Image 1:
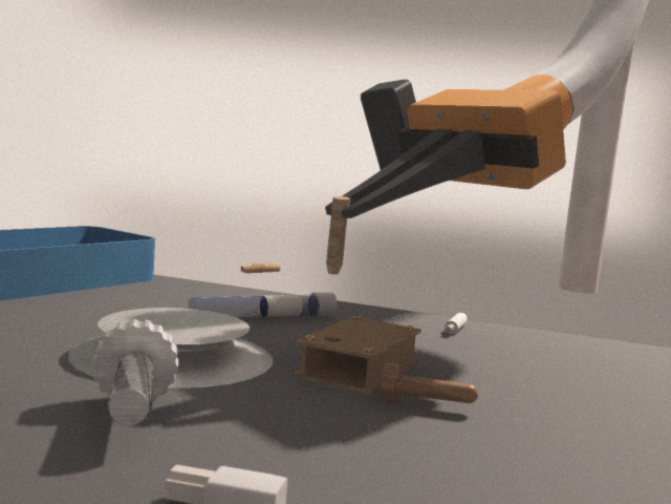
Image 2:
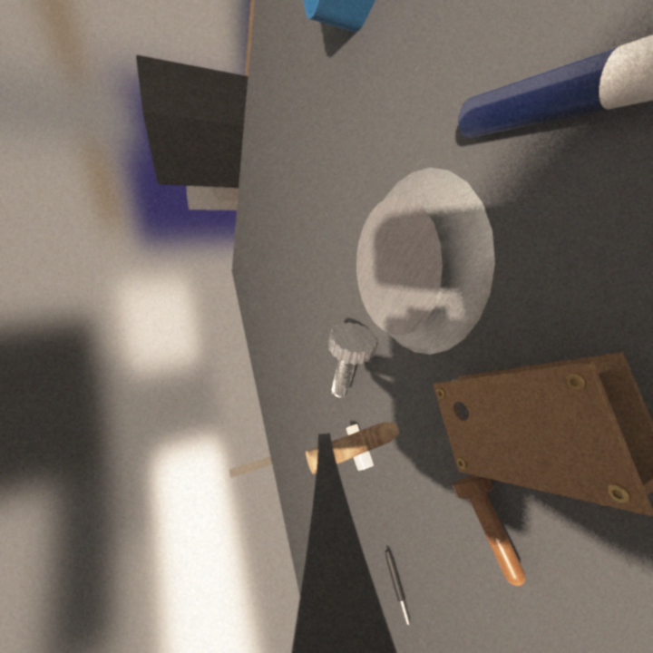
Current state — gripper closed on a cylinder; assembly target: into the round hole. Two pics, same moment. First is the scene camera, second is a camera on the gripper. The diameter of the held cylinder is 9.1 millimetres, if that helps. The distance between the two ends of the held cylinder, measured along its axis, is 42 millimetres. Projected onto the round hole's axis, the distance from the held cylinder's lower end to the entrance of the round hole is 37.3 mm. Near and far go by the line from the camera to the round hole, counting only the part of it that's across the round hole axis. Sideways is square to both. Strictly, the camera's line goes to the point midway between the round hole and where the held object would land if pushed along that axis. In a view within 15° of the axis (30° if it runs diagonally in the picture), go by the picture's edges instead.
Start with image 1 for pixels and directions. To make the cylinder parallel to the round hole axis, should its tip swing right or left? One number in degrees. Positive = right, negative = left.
1

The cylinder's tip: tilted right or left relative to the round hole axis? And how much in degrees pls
1 degree left

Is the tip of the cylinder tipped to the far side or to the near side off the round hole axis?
far side

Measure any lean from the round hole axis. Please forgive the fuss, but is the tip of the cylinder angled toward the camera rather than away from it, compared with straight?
No

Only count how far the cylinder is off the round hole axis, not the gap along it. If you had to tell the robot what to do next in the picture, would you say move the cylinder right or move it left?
I'd say move it right.

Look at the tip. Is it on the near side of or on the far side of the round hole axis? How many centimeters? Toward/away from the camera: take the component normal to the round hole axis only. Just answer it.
0.21 cm to the near side

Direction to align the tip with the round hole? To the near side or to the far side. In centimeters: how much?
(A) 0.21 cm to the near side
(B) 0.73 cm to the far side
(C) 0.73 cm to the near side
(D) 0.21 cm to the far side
D
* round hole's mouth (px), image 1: [332, 339]
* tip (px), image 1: [333, 273]
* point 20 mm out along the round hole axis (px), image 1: [335, 304]
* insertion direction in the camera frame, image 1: [-0.08, 0.99, 0.14]
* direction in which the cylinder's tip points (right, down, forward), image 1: [-0.10, 0.96, 0.24]
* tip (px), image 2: [395, 428]
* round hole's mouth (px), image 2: [460, 411]
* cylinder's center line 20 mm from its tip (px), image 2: [356, 443]
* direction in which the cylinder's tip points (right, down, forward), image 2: [0.92, -0.22, 0.33]
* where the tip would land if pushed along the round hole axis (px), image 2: [455, 408]
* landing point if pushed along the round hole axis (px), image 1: [327, 339]

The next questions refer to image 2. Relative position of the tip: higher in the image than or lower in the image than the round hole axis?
higher

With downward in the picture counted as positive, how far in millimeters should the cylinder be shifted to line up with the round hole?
+2.1 mm
